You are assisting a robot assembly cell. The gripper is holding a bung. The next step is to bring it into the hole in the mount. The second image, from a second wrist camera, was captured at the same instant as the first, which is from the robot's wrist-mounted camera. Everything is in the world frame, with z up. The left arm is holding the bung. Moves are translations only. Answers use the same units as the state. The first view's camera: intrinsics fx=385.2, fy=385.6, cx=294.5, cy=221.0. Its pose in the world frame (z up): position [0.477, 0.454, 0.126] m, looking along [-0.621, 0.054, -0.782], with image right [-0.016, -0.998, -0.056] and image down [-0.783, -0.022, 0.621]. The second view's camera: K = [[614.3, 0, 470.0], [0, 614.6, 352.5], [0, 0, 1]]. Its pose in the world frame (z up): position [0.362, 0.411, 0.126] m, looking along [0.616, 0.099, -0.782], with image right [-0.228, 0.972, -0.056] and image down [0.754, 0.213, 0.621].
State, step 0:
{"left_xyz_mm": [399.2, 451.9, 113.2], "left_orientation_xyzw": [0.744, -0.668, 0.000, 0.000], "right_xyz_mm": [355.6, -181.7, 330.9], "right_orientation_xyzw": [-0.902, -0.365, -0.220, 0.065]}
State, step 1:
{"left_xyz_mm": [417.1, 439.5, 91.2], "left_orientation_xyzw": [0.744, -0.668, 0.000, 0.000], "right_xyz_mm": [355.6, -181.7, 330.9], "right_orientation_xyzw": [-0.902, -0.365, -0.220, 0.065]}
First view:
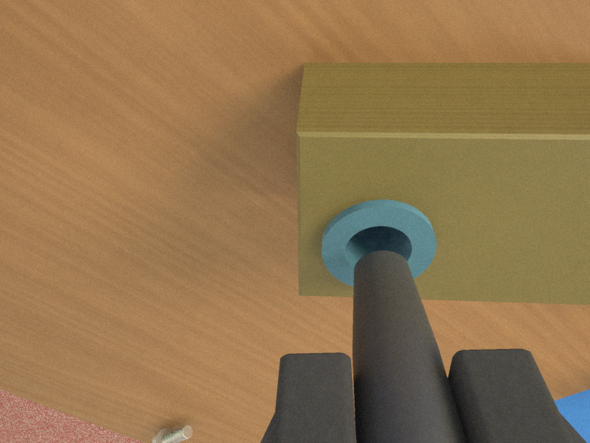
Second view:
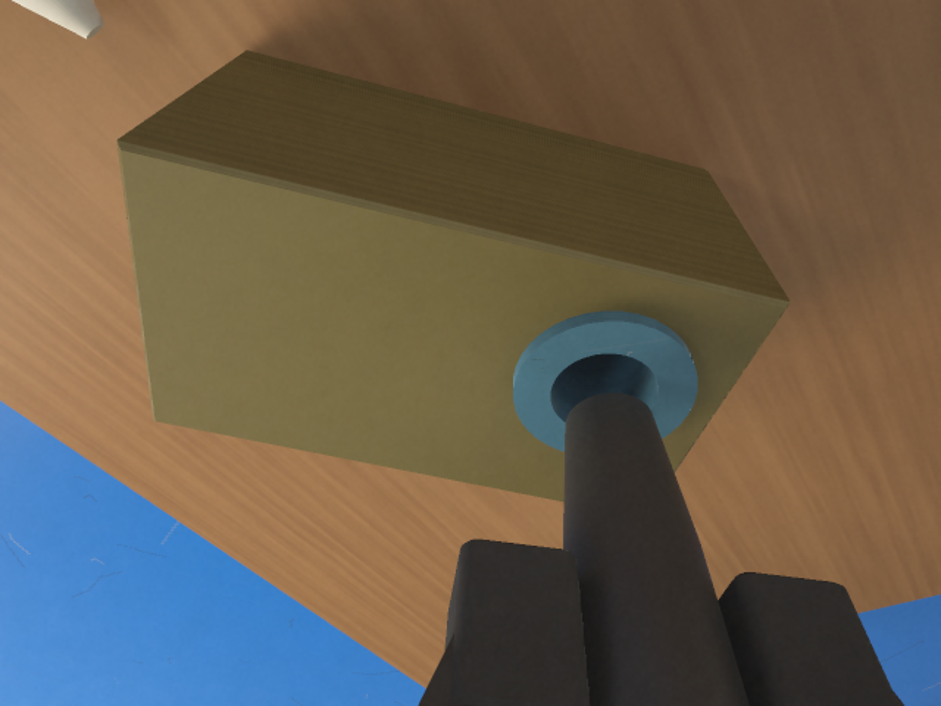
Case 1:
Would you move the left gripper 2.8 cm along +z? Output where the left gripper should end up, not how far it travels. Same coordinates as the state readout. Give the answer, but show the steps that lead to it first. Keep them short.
Now at [417.1, 439.5, 91.2]
Move by [0.0, 0.0, 28.0]
x: 417.1 + 0.0 = 417.1
y: 439.5 + 0.0 = 439.5
z: 91.2 + 28.0 = 119.2
Answer: [417.1, 439.5, 119.2]
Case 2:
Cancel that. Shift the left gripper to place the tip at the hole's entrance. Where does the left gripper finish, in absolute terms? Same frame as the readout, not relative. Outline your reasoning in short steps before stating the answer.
Now at [417.1, 439.5, 91.2]
Move by [0.0, 0.0, -6.0]
x: 417.1 + 0.0 = 417.1
y: 439.5 + 0.0 = 439.5
z: 91.2 - 6.0 = 85.2
Answer: [417.1, 439.5, 85.2]
